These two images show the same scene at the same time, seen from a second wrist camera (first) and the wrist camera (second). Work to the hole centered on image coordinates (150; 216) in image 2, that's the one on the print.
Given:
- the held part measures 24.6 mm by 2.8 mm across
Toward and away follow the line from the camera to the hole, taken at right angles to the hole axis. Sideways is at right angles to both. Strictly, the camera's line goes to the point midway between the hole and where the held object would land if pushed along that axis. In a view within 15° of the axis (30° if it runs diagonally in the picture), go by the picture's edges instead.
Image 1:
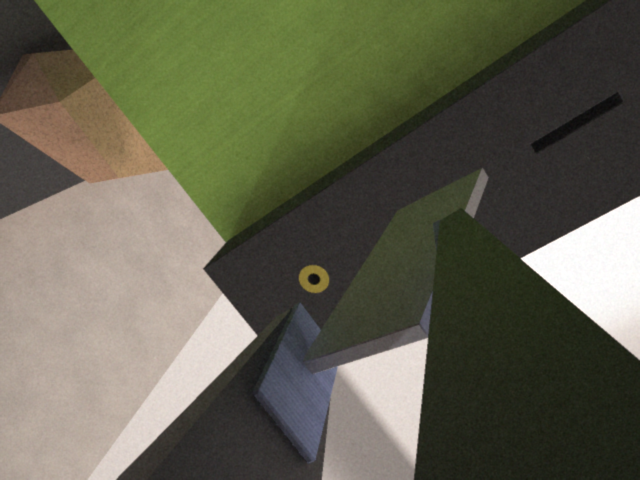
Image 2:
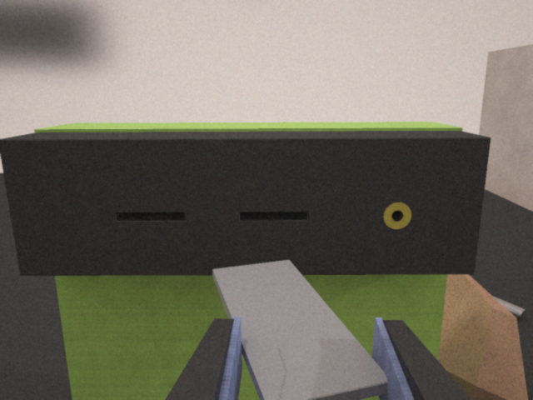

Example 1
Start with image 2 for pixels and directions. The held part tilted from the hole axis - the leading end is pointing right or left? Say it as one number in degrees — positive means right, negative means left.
-15

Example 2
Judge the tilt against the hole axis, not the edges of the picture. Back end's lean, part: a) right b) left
a

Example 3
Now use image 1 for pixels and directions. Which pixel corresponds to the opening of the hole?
(575, 123)

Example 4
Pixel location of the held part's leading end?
(440, 194)

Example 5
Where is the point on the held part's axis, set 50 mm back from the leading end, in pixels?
(379, 312)

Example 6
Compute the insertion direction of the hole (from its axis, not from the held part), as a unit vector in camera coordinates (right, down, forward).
[0.15, -0.37, 0.92]

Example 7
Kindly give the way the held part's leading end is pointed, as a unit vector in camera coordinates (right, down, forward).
[0.39, -0.48, 0.79]

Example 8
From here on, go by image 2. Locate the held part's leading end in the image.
(251, 268)

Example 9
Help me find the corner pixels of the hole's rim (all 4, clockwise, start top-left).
(115, 212), (184, 212), (184, 220), (116, 221)

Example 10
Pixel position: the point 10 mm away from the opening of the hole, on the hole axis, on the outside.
(142, 225)

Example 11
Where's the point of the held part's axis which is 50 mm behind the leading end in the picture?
(311, 365)

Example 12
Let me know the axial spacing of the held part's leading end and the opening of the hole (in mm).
24.9 mm

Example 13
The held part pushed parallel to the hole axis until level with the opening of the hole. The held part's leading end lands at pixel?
(255, 241)

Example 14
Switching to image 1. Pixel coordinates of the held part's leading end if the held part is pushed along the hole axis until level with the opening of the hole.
(436, 170)
